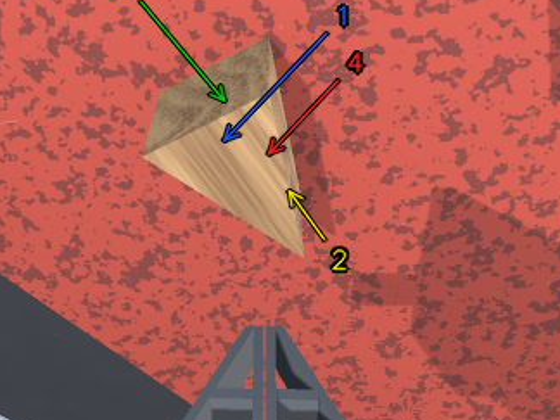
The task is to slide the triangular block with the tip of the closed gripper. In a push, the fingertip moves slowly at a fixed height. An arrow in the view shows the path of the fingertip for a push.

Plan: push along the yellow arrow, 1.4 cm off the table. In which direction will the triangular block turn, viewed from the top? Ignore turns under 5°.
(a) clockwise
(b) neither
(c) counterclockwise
b
